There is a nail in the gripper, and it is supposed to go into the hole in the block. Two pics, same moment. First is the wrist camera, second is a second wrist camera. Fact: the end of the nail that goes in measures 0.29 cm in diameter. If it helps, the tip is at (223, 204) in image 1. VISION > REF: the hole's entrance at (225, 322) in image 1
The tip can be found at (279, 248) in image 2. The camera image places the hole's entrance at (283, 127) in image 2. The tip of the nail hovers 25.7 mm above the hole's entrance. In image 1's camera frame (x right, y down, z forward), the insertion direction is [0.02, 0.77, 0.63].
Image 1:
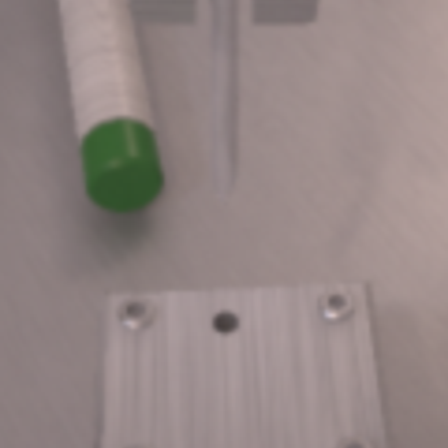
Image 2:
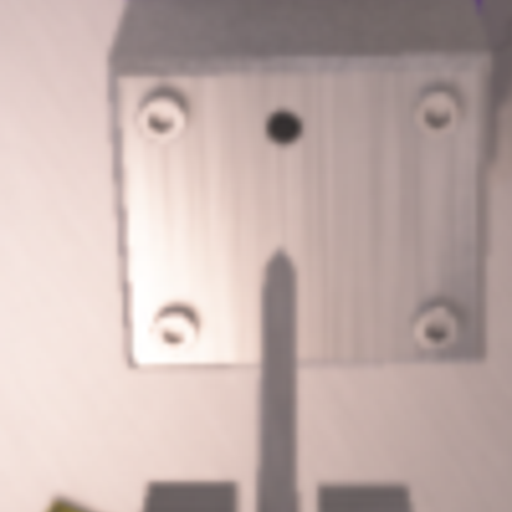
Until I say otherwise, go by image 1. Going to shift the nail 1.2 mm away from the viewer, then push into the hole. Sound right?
Not yet. Tilt the nail's tail end 3° away from the viewer, pivoting on its tip. Then make that move, and push it straight in.
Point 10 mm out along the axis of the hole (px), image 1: (224, 276)
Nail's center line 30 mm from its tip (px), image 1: (223, 22)
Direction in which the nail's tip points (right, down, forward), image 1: [0.00, 0.74, 0.67]
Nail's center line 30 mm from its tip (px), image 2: (277, 443)
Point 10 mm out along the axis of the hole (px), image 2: (281, 166)
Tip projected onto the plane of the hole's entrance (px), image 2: (285, 139)
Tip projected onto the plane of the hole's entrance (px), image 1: (226, 329)
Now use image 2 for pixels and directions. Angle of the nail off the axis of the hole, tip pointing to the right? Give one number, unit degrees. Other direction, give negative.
-1
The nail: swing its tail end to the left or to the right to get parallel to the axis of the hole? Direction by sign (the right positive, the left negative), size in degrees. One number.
-1
